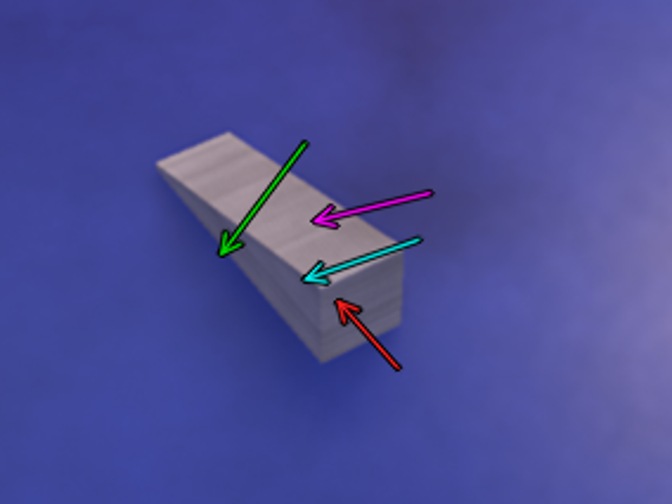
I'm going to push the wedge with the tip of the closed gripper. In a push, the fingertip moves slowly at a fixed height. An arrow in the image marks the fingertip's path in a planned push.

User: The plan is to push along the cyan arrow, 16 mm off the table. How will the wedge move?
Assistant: It slides, and turns clockwise by about 30° (seen from above).
